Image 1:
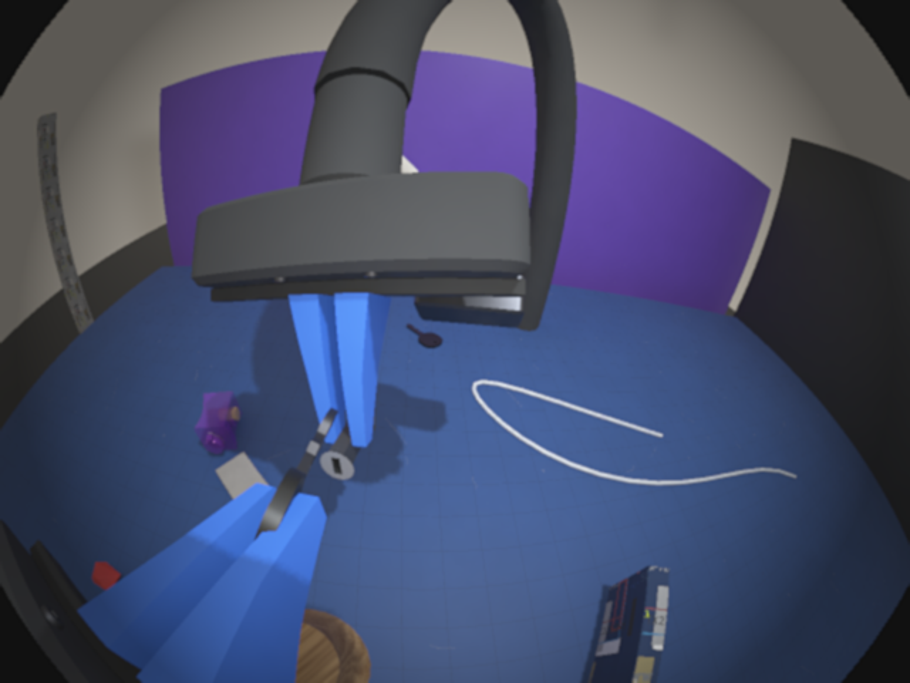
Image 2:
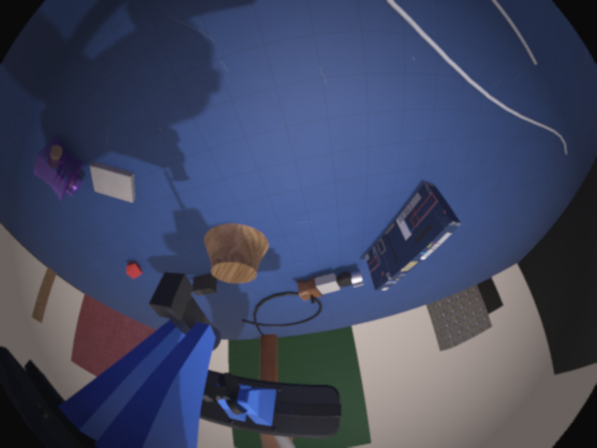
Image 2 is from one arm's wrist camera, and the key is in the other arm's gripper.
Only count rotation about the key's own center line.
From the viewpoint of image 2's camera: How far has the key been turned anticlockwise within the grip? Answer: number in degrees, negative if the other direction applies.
29.7
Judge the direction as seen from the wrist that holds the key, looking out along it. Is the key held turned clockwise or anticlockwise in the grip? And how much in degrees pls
Clockwise, 29.7°
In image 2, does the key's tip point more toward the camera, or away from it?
Toward
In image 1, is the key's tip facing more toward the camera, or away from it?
Away
